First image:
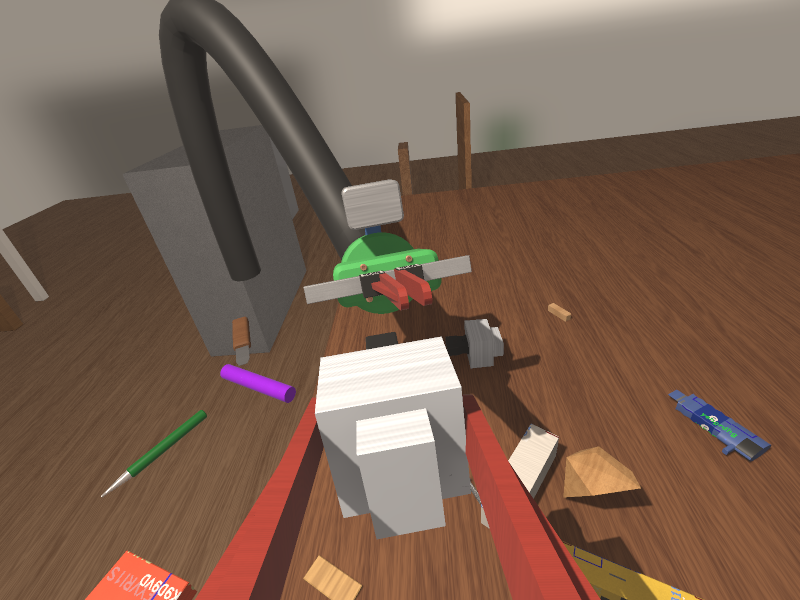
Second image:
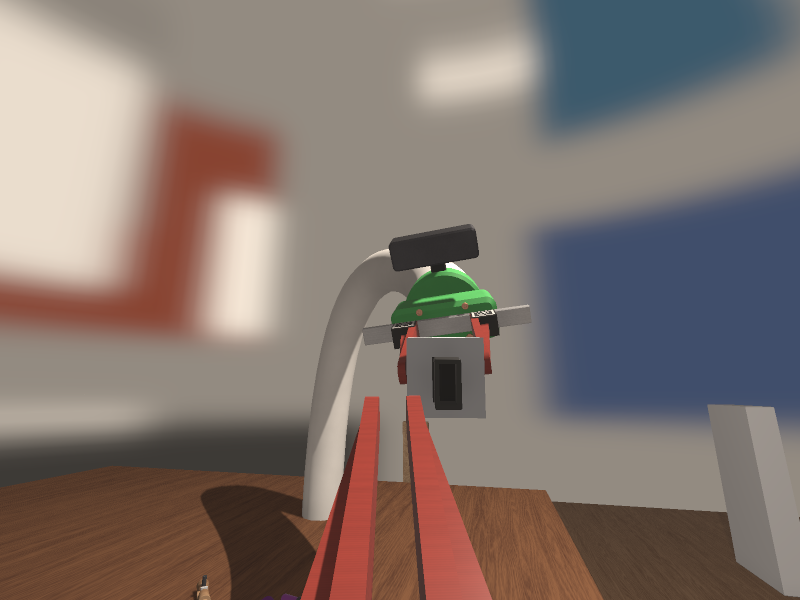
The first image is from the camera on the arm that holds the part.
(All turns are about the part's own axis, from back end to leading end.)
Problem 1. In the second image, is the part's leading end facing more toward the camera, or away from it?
toward
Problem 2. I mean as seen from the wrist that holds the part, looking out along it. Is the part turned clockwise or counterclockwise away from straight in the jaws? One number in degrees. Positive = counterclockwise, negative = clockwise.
7
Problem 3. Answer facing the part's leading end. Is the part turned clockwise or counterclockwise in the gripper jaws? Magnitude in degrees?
clockwise, 7°
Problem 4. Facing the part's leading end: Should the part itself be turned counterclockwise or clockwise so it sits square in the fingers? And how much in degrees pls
counterclockwise, 7°
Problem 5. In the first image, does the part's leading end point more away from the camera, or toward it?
away
